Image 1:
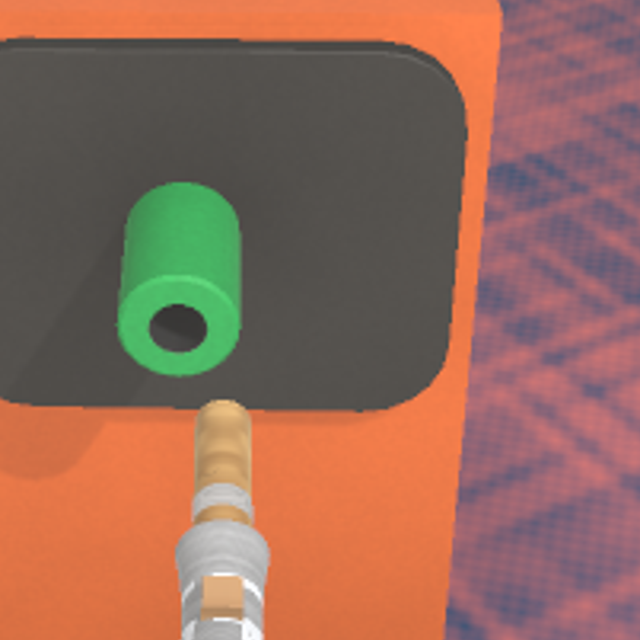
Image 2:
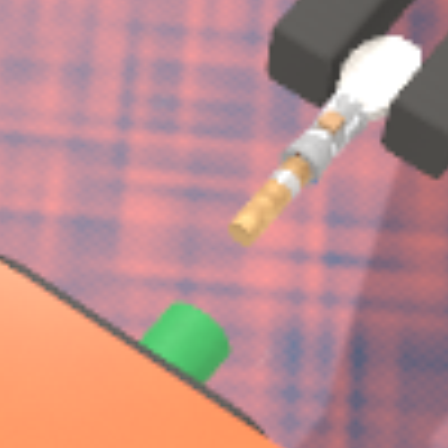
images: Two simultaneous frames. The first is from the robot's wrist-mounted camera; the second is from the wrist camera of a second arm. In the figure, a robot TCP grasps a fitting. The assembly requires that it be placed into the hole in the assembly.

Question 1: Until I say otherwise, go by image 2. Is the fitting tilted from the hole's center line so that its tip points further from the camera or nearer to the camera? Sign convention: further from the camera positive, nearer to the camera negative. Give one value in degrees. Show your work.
Tip at [240, 234]
30 mm back along its center line: [354, 105]
If it were straight, that would be at [356, 99]
The difference has a component of 5.1 px further from the camera
At about 3.97 px/mm, that's 5.1 / 3.97 = 1.3 mm
Its rear end leans asin(1.3 / 30) = 2° that way, so its tip points nearer to the camera
Answer: -2

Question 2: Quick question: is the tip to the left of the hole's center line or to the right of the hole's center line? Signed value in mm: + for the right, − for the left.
-4.4

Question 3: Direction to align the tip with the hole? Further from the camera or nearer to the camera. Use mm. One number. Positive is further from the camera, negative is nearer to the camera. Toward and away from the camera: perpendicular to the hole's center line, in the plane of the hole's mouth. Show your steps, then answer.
Image 2: tip at [240, 234], hole at [200, 329]
Image 1: tip at [223, 420], hole at [178, 328]
Let g be the gap along the axis, d the offset away from image 2's camera, and s the offset to the right in image 2
s ≈ -4.4 mm
In image 2 it looks 14.0 mm out along the axis: 0.89 g - 0.45 d = 14.0
In image 1 it looks 7.1 mm out along the axis: 0.57 g + 0.78 d + 0.27 s = 7.1
Solving: g = 15.4 mm, d = -0.6 mm
Answer: 0.6

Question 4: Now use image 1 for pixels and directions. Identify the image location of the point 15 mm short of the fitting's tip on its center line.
[222, 554]

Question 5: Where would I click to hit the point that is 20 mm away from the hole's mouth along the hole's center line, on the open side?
[171, 475]

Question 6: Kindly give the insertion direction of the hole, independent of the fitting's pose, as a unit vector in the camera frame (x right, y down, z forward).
[0.05, -0.50, 0.86]

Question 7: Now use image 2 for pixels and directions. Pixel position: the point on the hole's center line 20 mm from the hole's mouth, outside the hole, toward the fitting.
[281, 234]

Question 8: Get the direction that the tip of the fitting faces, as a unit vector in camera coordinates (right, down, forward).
[-0.59, 0.71, -0.39]

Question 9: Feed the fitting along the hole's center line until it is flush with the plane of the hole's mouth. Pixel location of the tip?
[177, 307]

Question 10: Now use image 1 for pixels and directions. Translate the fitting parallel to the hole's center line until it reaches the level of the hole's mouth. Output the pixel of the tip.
[224, 312]
